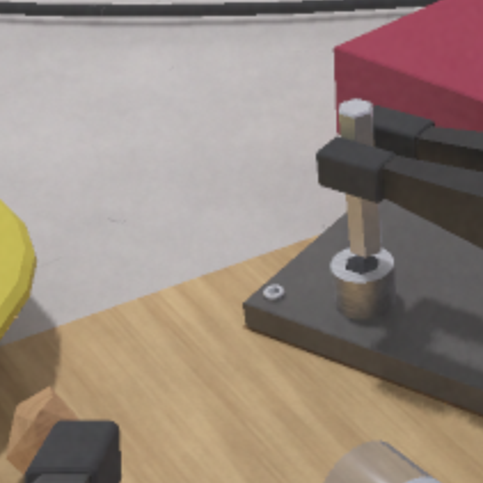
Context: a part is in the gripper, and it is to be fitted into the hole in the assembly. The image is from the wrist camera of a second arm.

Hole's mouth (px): (362, 263)
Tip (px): (366, 249)
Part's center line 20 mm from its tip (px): (360, 175)
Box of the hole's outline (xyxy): [345, 253, 378, 274]
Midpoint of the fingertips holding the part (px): (347, 144)
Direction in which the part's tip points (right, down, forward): [0.06, 0.82, 0.57]
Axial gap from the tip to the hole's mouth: 4.0 mm
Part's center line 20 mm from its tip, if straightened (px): (360, 175)
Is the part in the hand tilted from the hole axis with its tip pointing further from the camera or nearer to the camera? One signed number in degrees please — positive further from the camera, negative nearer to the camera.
0.0
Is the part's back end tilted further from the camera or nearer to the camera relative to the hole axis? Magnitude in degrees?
0.0°
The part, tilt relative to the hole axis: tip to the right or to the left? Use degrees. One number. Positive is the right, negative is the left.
0.0
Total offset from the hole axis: 1.3 mm
